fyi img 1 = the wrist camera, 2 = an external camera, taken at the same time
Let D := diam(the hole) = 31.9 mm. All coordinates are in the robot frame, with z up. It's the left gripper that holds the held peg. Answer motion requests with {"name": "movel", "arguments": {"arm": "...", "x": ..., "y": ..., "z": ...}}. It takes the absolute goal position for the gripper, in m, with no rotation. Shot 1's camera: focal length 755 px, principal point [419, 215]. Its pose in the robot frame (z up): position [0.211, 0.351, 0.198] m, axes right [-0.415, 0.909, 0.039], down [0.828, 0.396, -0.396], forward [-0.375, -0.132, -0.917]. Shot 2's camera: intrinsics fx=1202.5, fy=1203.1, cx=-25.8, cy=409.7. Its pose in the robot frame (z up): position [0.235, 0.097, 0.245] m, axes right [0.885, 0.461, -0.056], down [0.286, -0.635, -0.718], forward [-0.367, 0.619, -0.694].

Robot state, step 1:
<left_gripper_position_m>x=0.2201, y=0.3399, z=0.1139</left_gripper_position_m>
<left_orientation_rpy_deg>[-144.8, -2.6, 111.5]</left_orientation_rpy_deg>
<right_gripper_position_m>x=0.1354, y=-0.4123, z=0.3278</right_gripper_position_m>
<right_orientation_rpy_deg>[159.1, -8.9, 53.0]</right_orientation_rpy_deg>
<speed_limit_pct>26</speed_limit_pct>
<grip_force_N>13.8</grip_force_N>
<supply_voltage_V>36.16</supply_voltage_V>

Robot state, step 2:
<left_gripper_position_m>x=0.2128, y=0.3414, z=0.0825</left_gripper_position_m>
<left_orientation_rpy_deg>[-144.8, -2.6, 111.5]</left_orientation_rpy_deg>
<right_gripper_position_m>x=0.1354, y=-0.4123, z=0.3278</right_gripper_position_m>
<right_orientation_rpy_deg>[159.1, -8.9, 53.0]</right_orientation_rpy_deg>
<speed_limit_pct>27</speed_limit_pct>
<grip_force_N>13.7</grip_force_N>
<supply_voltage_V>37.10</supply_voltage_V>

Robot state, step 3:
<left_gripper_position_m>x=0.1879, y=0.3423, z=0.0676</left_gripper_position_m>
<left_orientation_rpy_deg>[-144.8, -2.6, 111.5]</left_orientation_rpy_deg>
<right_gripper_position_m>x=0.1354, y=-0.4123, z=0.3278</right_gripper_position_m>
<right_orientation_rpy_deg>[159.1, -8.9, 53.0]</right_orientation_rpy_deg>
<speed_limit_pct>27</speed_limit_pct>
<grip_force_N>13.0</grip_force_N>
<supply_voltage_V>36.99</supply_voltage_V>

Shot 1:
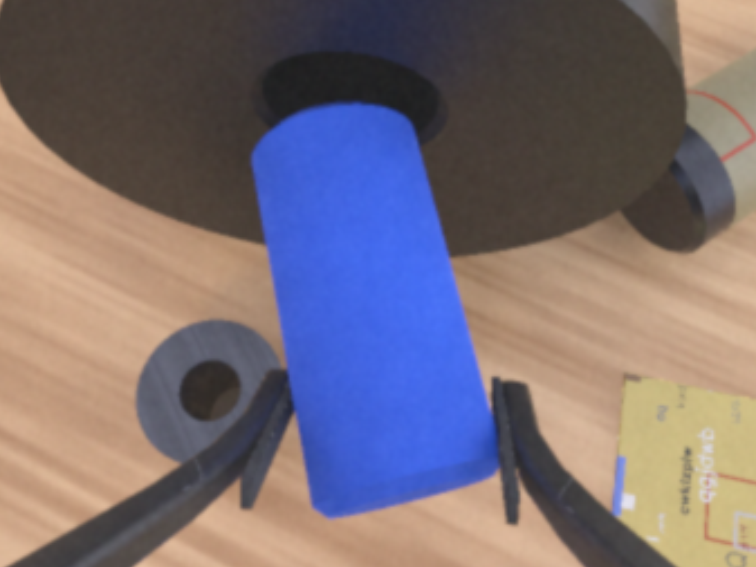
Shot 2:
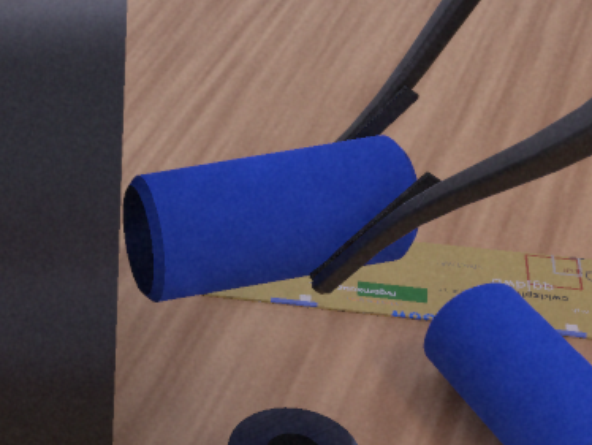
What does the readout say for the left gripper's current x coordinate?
0.1879 m
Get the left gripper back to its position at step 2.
{"name": "movel", "arguments": {"arm": "left", "x": 0.2128, "y": 0.3414, "z": 0.0825}}
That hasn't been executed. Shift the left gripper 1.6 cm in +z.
{"name": "movel", "arguments": {"arm": "left", "x": 0.1879, "y": 0.3423, "z": 0.0836}}
